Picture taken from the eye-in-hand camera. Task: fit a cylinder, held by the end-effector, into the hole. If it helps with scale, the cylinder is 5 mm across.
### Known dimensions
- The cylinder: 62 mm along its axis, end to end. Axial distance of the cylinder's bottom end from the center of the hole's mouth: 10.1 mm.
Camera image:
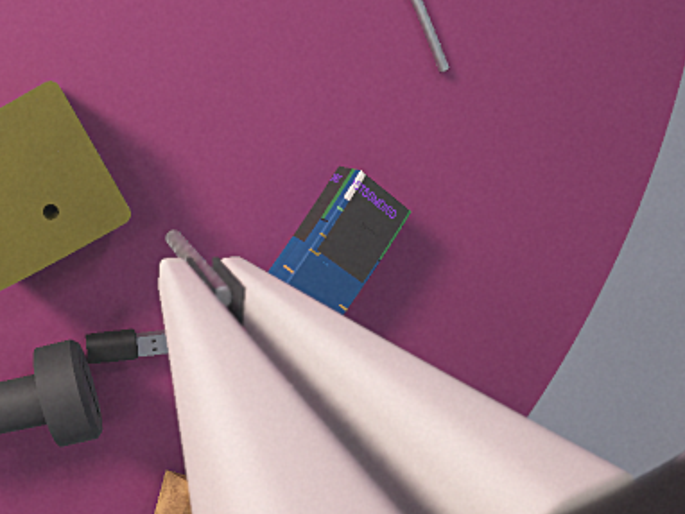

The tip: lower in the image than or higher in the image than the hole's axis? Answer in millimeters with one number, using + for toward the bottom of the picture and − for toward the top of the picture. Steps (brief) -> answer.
Tip at (173, 237), hole at (50, 211)
Gap along the axis ≈ 10.1 mm
Pushed straight in, it lands at (168, 231)
Its miss has a component of 19.7 px toward the bottom of the picture
Scale that way ≈ 3.04 px/mm
Offset = 19.7 / 3.04 = 6.5 mm
Final answer: 6.5
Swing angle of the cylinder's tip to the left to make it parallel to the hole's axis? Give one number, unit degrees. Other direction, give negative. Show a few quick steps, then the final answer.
Tip at (173, 237)
50 mm back along its center line: (210, 282)
If it were straight, that would be at (207, 282)
The difference has a component of 2.8 px to the right
At about 4.3 px/mm, that's 2.8 / 4.3 = 0.7 mm
Its rear end leans asin(0.7 / 50) = 1° that way, so its tip points to the left
Final answer: -1
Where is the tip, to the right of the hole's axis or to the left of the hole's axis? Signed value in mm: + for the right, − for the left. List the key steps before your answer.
Tip at (173, 237), hole at (50, 211)
Gap along the axis ≈ 10.1 mm
Pushed straight in, it lands at (168, 231)
Its miss has a component of 118.5 px to the right
Scale that way ≈ 3.11 px/mm
Offset = 118.5 / 3.11 = 38.1 mm
Final answer: 38.1
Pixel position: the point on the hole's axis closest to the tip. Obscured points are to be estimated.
(49, 217)
